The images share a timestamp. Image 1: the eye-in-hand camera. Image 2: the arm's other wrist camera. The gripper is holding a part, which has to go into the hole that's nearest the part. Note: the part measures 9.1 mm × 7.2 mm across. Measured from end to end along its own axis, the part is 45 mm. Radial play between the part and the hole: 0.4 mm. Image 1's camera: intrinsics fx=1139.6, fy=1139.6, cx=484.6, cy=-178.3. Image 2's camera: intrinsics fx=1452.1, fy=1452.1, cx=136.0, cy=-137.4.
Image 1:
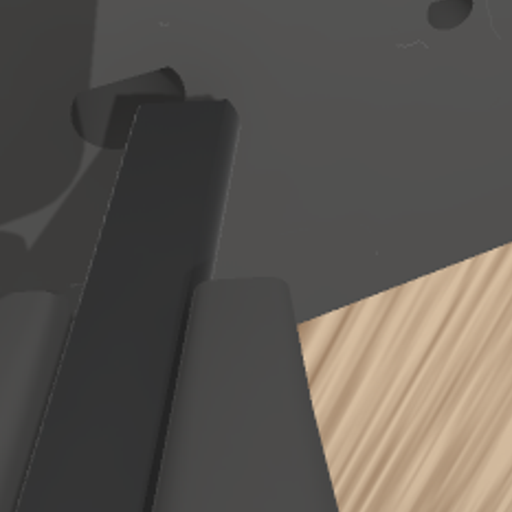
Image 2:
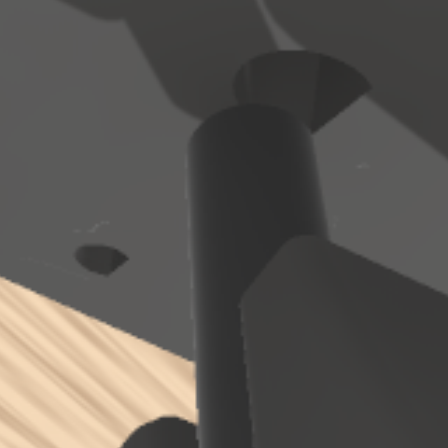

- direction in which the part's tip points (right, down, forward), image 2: [0.00, -0.46, 0.89]
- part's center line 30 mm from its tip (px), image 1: [111, 440]
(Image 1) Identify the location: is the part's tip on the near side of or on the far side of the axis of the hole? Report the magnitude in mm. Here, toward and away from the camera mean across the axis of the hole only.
far side, 1 mm
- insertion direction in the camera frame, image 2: [0.20, -0.70, 0.69]
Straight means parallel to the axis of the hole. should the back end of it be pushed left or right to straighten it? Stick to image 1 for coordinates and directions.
right
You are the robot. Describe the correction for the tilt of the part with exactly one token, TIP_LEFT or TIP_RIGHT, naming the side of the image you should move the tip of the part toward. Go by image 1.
TIP_LEFT
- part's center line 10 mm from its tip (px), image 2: [261, 253]
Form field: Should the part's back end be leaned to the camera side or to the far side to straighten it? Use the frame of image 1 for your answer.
The back end should be leaned 3° to the far side.
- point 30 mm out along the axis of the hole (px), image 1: [203, 385]
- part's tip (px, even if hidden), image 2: [250, 153]
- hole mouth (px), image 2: [303, 95]
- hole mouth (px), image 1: [129, 104]
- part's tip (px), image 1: [188, 120]
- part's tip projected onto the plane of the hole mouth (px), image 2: [256, 117]
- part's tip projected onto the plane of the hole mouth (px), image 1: [181, 98]
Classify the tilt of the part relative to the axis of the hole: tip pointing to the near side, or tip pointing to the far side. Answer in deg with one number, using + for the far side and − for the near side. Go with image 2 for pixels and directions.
19
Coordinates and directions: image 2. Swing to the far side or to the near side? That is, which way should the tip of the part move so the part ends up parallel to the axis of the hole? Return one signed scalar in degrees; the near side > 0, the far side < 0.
19
